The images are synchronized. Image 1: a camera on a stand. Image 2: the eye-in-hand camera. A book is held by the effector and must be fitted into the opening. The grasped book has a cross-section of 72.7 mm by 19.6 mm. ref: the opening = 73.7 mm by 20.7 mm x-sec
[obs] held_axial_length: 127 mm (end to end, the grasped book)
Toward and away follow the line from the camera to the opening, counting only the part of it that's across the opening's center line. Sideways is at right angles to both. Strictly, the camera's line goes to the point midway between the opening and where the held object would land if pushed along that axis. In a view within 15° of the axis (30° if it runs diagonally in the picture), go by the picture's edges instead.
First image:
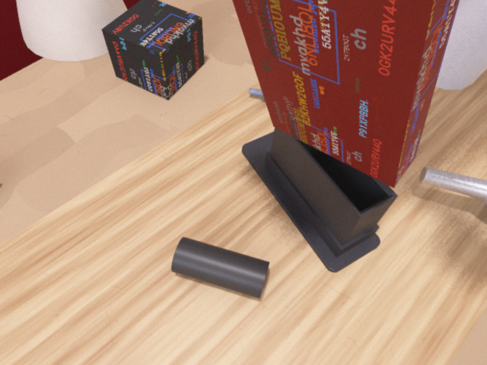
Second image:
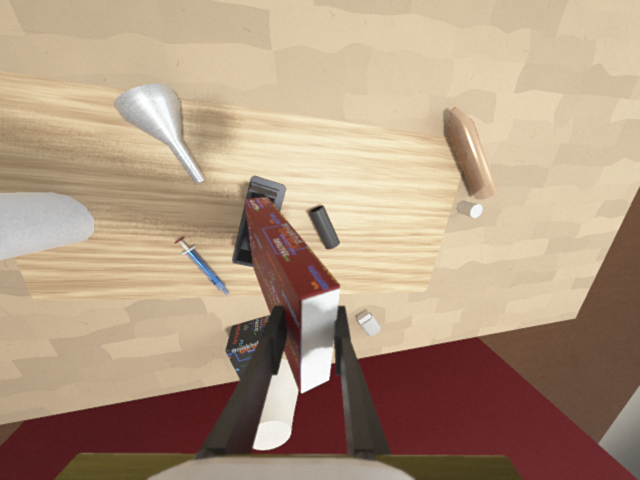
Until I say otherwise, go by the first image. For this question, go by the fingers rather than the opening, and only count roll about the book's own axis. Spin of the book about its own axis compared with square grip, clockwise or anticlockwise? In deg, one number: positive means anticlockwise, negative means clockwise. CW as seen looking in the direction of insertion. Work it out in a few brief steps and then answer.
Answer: Across its tip, its midline runs from [284, 115] to [403, 173]
Square in the fingers, that would run from [281, 119] to [406, 169]
So it's rolled about 4° clockwise
So: -4
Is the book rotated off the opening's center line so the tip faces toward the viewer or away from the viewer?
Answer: away
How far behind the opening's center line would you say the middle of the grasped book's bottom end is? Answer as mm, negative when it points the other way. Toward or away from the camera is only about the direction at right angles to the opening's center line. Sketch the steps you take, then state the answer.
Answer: The first image: tip at [338, 142], opening at [333, 154]
The second image: tip at [259, 234], opening at [253, 231]
Let g be the gap along the axis, d the offset away from the first image's camera, and s the offset to the right in the first image
s ≈ 0.4 mm
In the first image it looks 6.9 mm out along the axis: 0.66 g + 0.75 d = 6.9
In the second image it looks 5.9 mm across the axis (right is positive): -0.79 d - 0.61 s = 5.9
Solving: g = 19.3 mm, d = -7.8 mm
So: -7.8
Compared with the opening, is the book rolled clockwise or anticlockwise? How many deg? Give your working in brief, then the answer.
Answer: Across its tip, its midline runs from [284, 115] to [403, 173]
Matched to the opening, that would run from [299, 102] to [386, 190]
So it's rolled about 19° anticlockwise
So: 19 degrees anticlockwise
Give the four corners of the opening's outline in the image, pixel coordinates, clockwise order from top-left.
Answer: [283, 119], [310, 107], [390, 194], [361, 210]
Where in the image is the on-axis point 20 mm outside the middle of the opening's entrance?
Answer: [342, 131]
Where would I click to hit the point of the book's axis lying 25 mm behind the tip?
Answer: [336, 113]
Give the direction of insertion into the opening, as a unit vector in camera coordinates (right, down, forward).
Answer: [-0.05, 0.55, 0.83]
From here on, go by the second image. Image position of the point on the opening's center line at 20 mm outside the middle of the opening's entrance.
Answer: [251, 238]
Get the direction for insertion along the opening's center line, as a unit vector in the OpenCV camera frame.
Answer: [-0.19, -0.35, 0.92]
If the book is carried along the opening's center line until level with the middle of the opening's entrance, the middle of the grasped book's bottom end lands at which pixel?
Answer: [261, 228]
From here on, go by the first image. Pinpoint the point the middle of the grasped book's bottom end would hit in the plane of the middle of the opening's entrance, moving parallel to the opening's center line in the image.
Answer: [329, 164]
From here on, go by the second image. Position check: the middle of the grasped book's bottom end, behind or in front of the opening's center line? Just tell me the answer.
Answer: in front
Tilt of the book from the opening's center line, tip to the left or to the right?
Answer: left
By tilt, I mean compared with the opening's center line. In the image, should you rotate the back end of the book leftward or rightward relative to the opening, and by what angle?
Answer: Leftward, 18°
